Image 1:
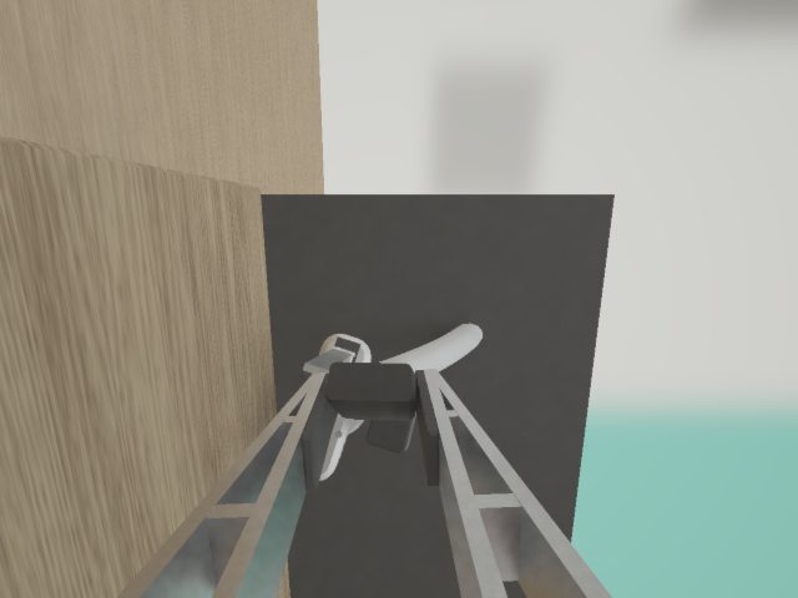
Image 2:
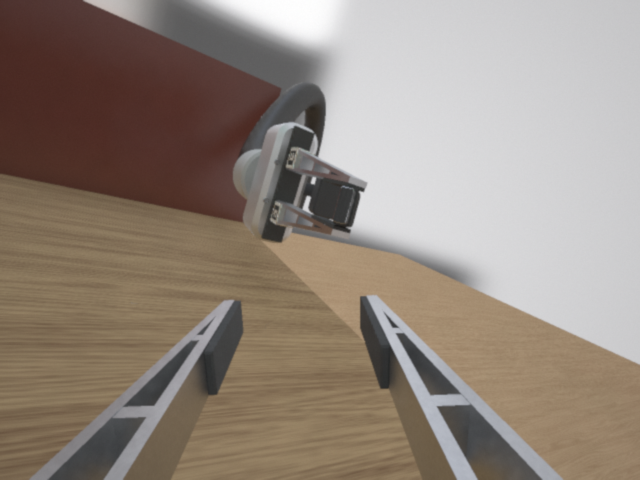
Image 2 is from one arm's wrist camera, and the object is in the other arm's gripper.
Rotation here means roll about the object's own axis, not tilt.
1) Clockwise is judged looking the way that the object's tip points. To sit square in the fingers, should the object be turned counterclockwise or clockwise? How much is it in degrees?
counterclockwise, 4 degrees
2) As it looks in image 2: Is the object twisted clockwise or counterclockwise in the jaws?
counterclockwise
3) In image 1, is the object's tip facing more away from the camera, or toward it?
away
